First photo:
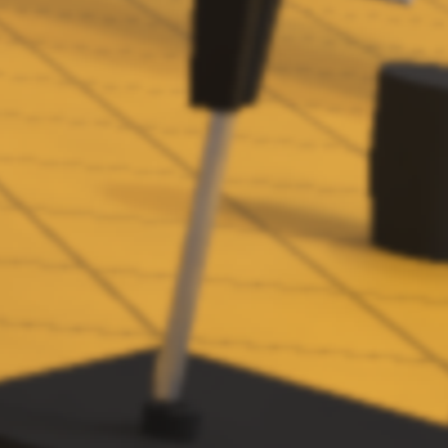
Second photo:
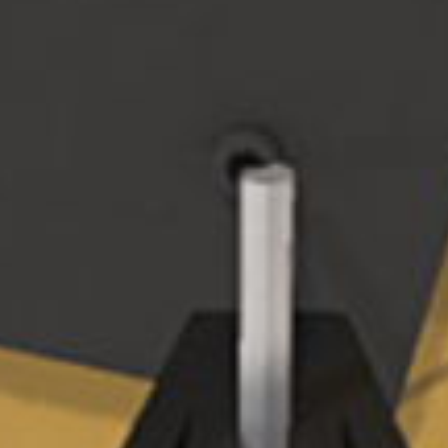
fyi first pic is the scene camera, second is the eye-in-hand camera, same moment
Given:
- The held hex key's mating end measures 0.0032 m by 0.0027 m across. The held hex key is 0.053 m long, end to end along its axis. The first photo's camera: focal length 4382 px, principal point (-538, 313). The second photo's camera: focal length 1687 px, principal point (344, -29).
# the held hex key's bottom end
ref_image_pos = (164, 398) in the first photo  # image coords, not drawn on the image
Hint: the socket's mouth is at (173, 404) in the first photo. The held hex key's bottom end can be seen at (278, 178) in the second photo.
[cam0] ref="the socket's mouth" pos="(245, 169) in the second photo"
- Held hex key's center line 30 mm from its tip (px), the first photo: (216, 146)
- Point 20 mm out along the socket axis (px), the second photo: (239, 260)
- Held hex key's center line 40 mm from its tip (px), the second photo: (268, 374)
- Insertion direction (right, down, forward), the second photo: [-0.04, -0.25, 0.97]
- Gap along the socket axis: 1.1 mm
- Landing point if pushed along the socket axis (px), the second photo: (278, 173)
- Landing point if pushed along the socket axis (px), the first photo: (162, 407)
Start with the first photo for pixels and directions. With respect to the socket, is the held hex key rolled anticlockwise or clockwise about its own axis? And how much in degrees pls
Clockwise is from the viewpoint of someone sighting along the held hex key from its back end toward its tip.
Can't tell exactly from this view: probably between 5° clockwise and 25° anticlockwise. A closer look or another angle would help.
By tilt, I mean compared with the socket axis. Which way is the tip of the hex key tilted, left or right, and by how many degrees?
Left, 2 degrees
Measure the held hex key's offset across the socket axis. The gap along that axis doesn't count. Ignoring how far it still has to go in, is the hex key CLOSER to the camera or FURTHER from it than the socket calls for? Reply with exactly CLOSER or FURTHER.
CLOSER
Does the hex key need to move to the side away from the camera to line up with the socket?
Yes
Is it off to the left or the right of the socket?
left
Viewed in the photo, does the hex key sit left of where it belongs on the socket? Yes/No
Yes
